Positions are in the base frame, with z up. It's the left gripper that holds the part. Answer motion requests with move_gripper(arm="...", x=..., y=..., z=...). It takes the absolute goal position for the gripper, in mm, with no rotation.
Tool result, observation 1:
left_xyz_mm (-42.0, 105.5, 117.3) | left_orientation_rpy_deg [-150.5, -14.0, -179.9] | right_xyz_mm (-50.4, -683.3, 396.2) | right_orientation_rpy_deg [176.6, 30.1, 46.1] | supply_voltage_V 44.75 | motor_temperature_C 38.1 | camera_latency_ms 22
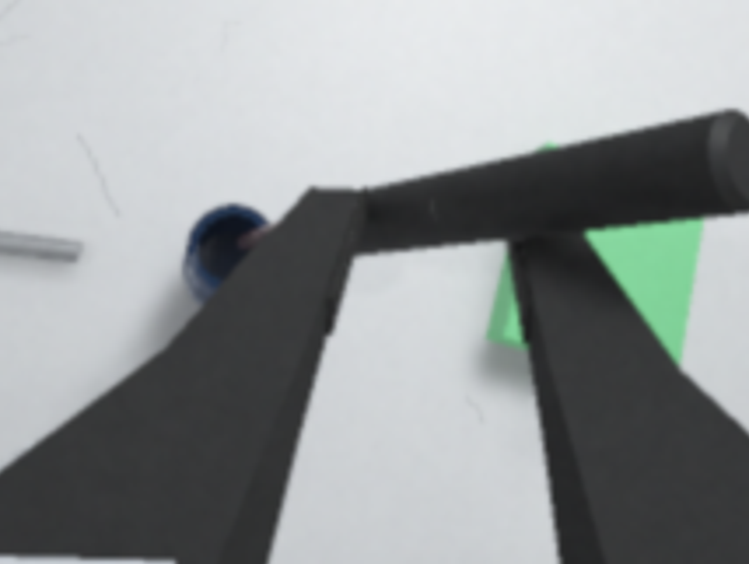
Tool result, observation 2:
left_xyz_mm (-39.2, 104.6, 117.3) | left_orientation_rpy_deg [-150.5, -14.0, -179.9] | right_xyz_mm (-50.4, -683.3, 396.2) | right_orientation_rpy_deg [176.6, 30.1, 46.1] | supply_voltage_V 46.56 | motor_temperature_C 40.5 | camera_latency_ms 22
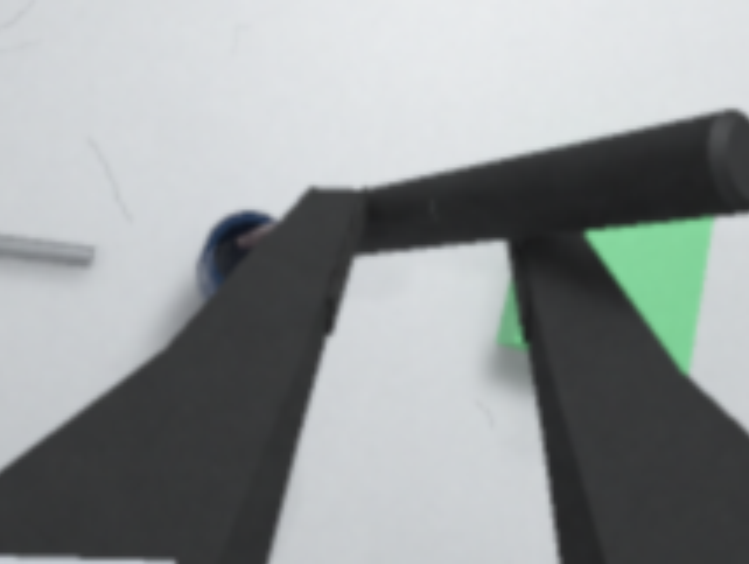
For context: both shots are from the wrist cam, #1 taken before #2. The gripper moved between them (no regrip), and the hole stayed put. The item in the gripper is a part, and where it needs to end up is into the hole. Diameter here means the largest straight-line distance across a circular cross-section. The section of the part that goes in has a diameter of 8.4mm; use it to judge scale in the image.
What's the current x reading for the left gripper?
-39.2 mm
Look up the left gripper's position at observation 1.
(-42.0, 105.5, 117.3)
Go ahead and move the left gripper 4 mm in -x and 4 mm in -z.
move_gripper(arm="left", x=-43.2, y=104.6, z=113.3)
